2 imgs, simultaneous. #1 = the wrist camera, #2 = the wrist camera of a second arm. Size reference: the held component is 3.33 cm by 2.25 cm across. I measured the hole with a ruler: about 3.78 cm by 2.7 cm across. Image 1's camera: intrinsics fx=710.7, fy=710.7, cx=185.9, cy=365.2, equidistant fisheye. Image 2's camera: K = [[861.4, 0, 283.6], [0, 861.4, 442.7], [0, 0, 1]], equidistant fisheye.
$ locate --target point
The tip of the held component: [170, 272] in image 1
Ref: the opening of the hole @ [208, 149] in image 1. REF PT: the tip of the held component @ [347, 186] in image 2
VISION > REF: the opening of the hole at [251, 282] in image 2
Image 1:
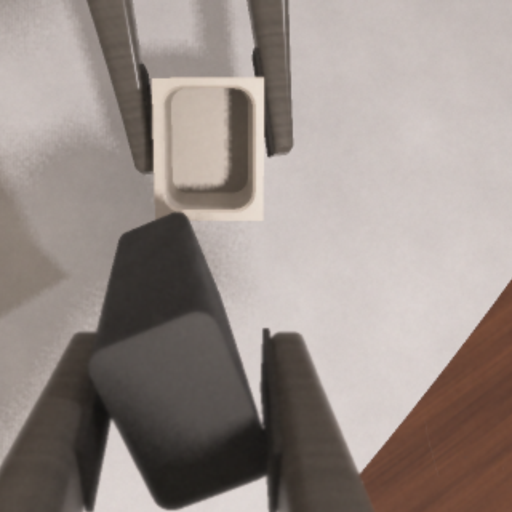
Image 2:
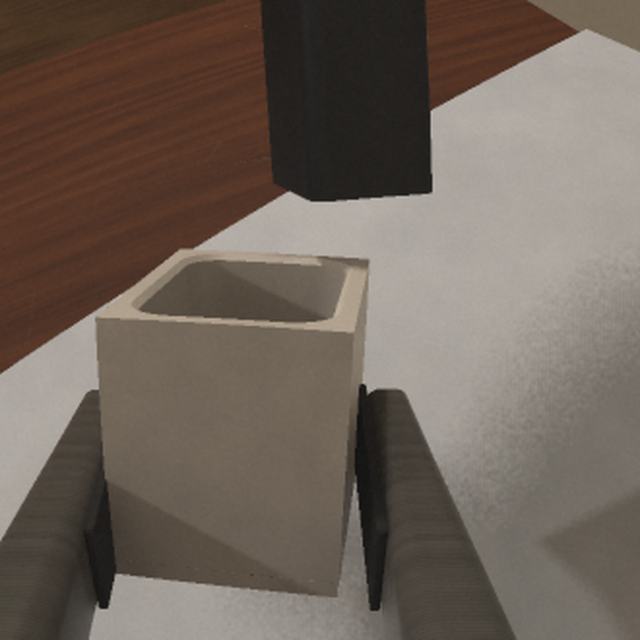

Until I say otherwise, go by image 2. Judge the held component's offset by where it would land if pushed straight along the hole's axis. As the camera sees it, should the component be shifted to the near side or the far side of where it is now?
the near side
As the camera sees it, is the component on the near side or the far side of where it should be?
the far side
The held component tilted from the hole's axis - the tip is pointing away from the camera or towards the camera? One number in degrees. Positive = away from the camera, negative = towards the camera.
0
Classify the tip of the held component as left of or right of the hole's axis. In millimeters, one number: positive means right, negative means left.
15.4
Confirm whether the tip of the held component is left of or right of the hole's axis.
right
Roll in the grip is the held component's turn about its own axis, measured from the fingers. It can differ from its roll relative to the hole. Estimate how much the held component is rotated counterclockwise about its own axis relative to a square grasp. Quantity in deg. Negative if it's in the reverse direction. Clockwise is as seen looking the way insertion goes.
21
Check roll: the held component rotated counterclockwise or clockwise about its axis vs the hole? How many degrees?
counterclockwise, 21°
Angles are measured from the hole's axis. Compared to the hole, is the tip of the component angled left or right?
Right.
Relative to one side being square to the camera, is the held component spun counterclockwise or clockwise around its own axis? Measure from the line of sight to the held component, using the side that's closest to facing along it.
counterclockwise
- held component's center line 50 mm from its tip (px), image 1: [175, 323]
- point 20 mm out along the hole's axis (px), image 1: [207, 155]
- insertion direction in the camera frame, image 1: [0.04, -0.38, 0.92]
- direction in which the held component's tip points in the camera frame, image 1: [-0.04, -0.37, 0.93]
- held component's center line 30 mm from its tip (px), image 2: [339, 26]
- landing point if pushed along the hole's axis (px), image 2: [345, 242]
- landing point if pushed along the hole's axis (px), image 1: [173, 263]
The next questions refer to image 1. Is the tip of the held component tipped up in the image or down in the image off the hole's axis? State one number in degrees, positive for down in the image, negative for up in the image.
1
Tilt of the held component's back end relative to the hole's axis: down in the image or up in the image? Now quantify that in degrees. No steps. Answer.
up, 1°
